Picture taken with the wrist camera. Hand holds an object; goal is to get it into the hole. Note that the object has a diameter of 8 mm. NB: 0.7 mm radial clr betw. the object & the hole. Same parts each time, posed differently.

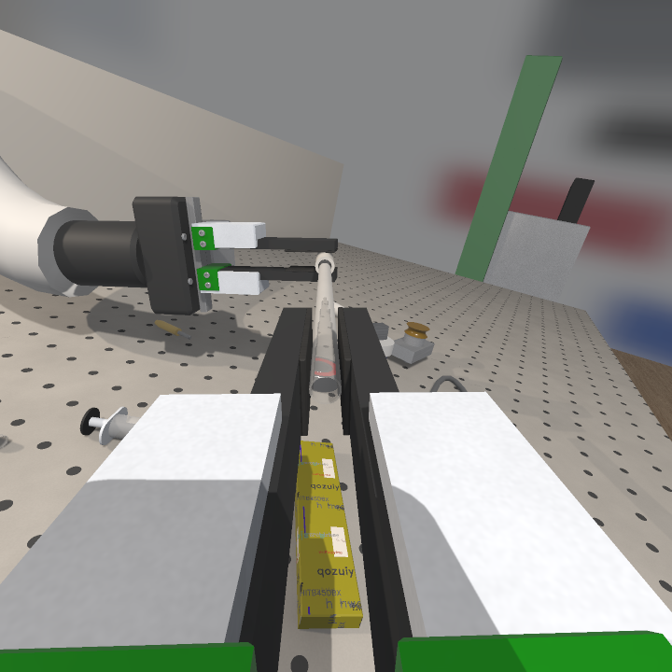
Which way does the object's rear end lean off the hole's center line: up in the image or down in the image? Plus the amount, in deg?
0.0°
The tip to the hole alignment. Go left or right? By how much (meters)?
0.0000 m
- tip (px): x=324, y=268
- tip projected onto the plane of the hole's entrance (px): x=324, y=266
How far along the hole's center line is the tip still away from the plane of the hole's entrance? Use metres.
Unclear when looking along the axis: about 0.0000 to 0.0190 m. A look from the side would help.

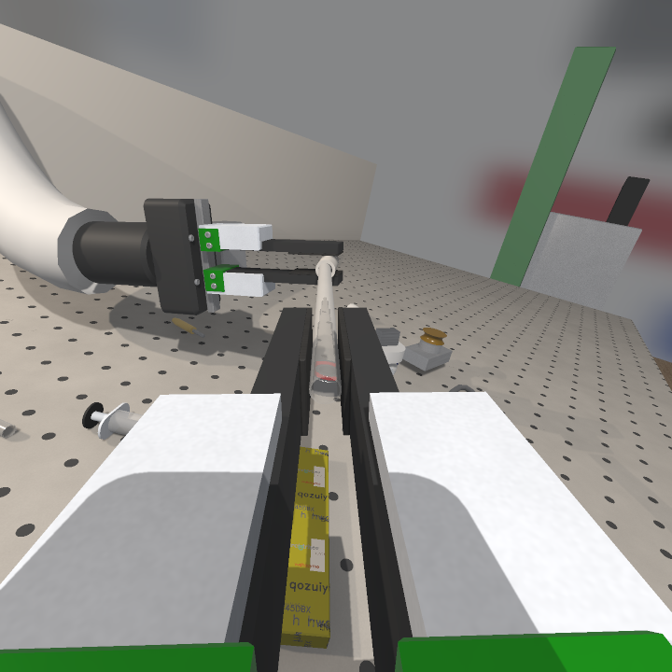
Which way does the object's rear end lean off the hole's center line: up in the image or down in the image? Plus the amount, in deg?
0.0°
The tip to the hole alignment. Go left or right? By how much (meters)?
0.0000 m
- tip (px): x=324, y=268
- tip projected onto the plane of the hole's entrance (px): x=325, y=267
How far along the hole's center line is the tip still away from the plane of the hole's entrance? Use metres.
Unclear when looking along the axis: about 0.0000 to 0.0130 m. A look from the side would help.

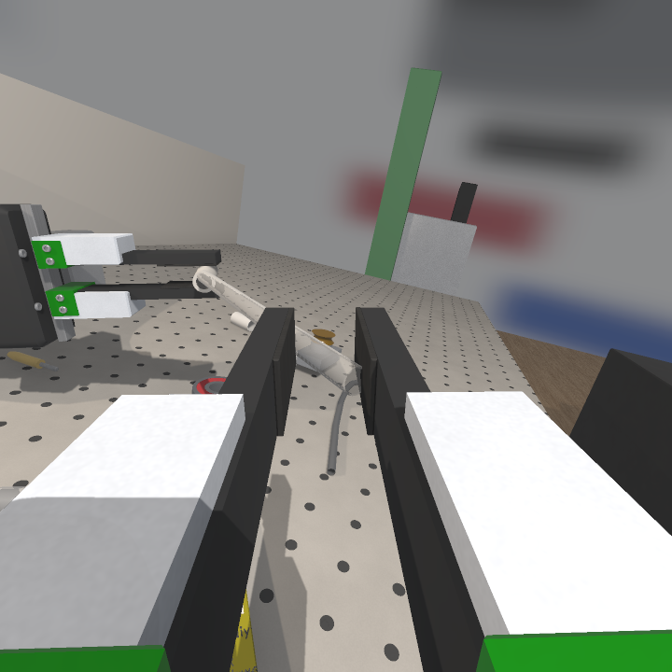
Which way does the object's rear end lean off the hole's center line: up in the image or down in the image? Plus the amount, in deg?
up, 0.2°
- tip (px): x=203, y=276
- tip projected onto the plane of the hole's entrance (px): x=204, y=275
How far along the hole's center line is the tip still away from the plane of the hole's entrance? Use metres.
Unclear when looking along the axis: about 0.0000 to 0.0100 m. A look from the side would help.

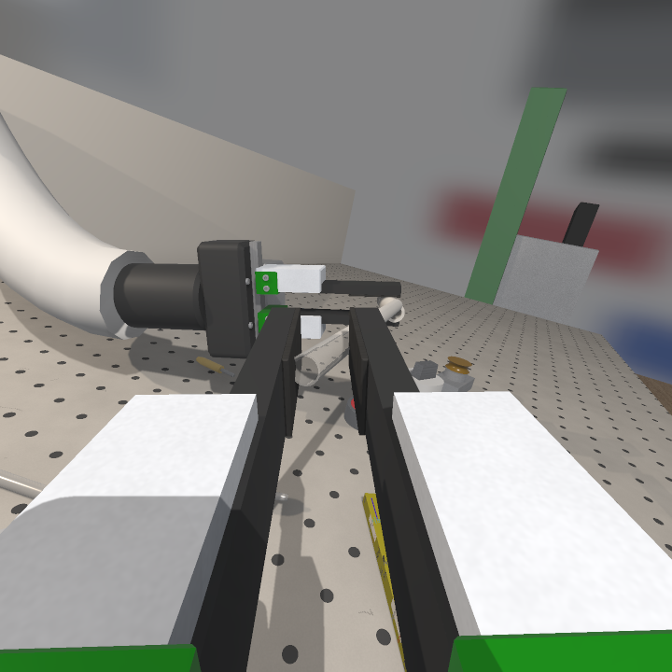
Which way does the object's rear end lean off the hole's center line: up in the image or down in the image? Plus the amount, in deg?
up, 6.8°
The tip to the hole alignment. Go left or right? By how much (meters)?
left, 0.0002 m
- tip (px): x=396, y=305
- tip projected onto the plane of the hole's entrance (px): x=395, y=304
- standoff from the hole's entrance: 0.0032 m

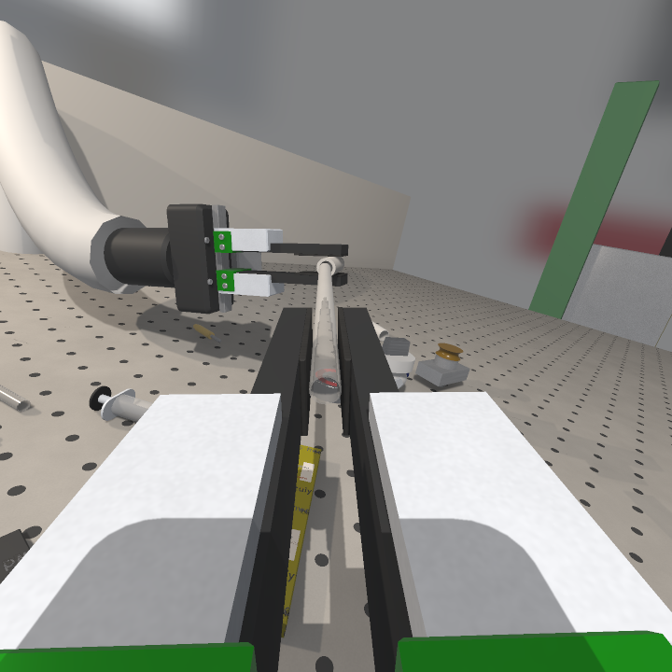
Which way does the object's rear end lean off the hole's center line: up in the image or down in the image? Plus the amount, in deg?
down, 5.3°
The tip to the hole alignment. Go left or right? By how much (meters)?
left, 0.0014 m
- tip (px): x=324, y=268
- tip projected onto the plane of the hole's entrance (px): x=328, y=267
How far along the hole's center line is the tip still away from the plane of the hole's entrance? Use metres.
Unclear when looking along the axis: about 0.0000 to 0.0200 m. A look from the side would help.

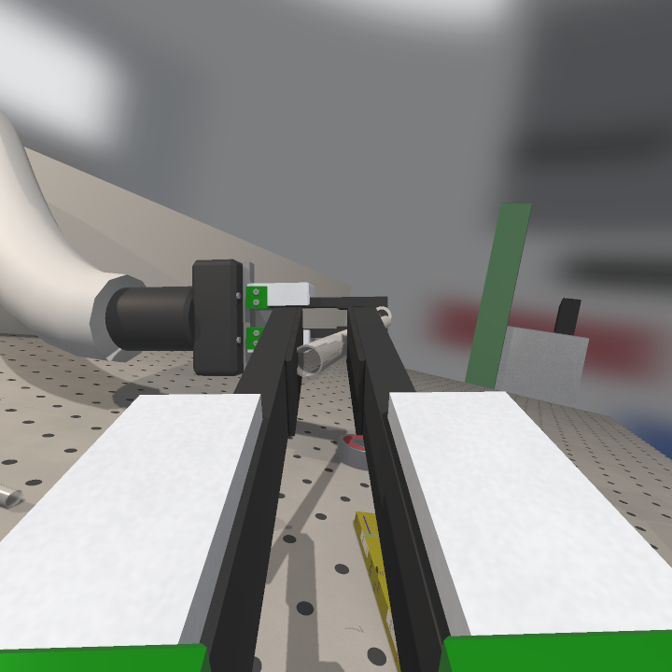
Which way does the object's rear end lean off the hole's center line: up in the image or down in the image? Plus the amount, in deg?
down, 4.4°
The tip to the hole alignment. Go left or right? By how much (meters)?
left, 0.0020 m
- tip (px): x=385, y=321
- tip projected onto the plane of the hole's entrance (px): x=384, y=321
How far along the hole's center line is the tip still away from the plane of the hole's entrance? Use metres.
Unclear when looking along the axis: about 0.0000 to 0.0120 m. A look from the side would help.

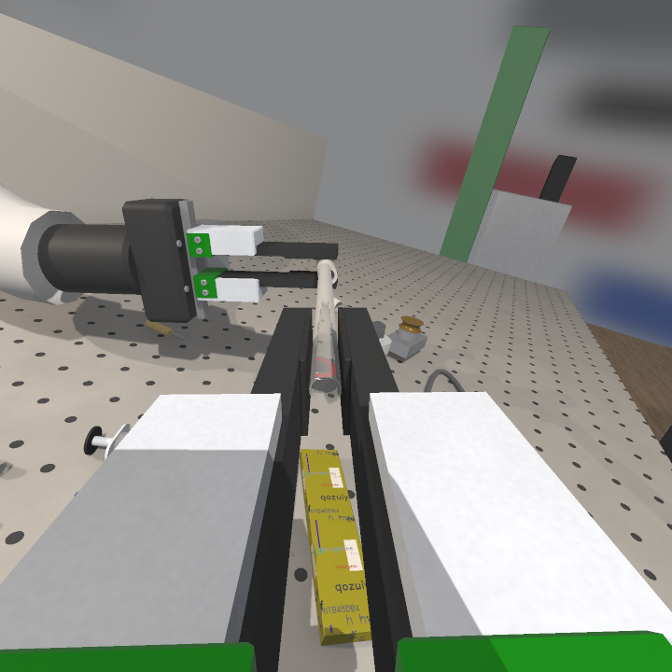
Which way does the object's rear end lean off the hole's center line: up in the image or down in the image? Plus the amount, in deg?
up, 3.8°
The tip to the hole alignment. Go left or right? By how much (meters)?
right, 0.0021 m
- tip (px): x=324, y=268
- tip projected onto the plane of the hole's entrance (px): x=324, y=267
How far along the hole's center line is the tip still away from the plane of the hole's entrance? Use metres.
Unclear from this far: about 0.0000 to 0.0120 m. A closer look would settle it.

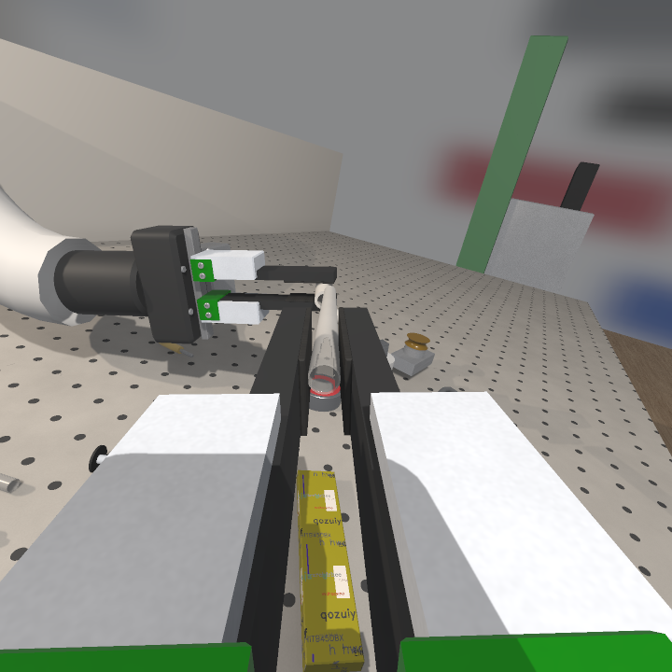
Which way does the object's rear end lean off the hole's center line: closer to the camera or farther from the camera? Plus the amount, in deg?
closer, 8.9°
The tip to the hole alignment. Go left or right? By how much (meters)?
left, 0.0042 m
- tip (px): x=330, y=291
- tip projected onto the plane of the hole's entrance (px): x=329, y=290
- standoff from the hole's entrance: 0.0036 m
